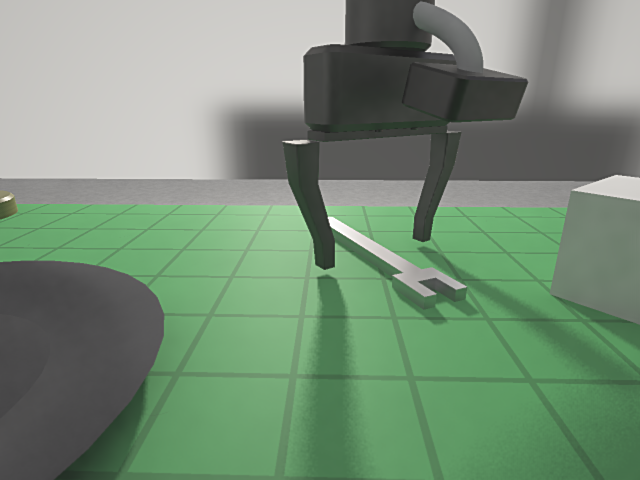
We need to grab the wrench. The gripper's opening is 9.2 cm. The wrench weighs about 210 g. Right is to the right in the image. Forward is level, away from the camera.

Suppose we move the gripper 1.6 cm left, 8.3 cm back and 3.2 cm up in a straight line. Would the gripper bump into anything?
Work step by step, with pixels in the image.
Path of the gripper's tip: (377, 251) to (371, 251)
Height above the table: 0.5 cm to 3.7 cm
Nothing is in the way.
Answer: No.
